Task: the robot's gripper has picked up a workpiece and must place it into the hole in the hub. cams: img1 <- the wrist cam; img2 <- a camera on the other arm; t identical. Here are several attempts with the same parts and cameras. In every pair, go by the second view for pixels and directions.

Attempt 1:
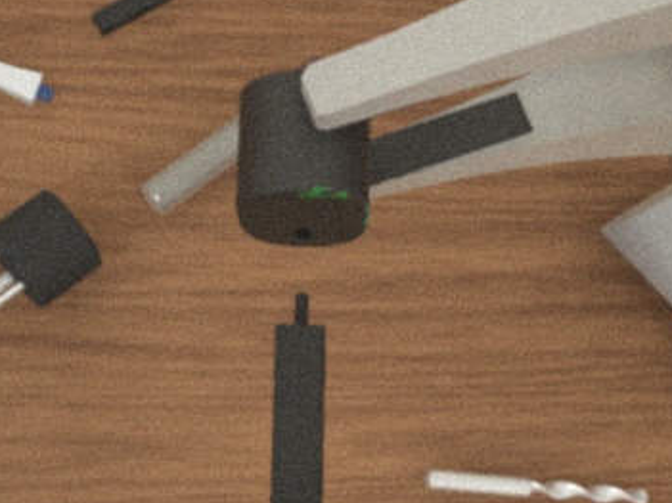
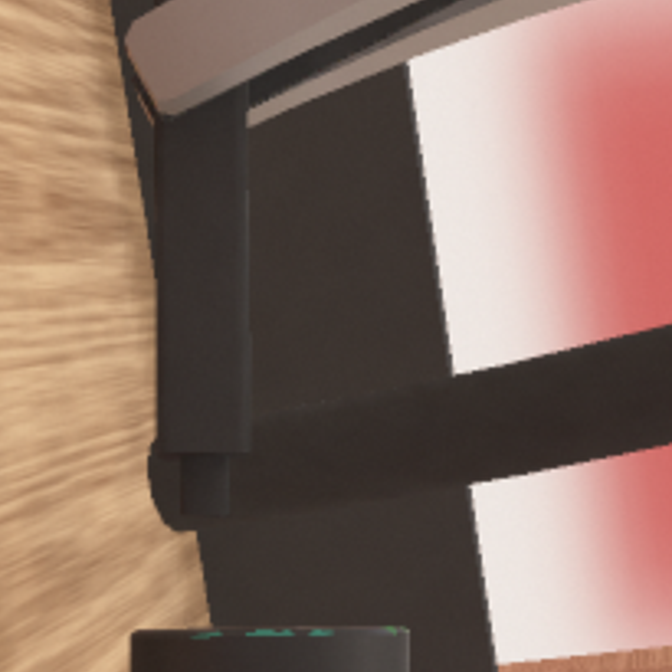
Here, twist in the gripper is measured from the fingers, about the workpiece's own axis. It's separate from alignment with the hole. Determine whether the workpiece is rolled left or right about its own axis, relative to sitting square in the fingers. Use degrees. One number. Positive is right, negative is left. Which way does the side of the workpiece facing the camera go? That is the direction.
0
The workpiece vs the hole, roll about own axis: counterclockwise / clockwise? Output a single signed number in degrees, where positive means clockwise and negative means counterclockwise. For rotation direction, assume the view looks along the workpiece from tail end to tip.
0
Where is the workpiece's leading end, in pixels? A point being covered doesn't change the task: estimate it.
[205, 516]
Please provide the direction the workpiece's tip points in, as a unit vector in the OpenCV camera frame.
[0.01, 1.00, -0.08]

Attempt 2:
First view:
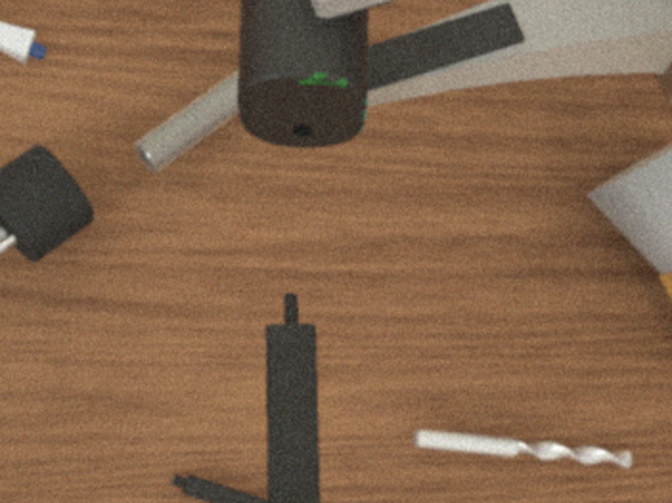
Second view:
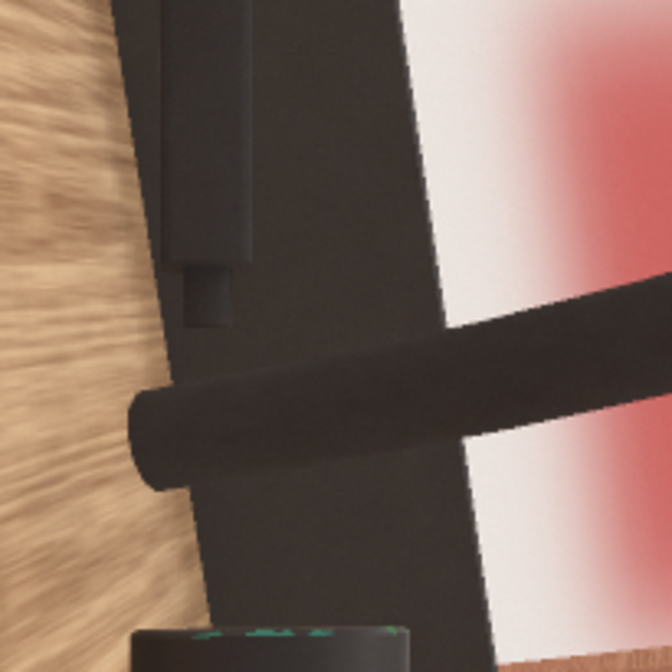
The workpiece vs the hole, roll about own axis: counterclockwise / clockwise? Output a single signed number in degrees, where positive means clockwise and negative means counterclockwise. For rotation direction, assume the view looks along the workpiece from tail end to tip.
-1
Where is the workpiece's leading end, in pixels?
[207, 327]
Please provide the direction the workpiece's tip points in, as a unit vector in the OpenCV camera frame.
[0.00, 1.00, -0.04]
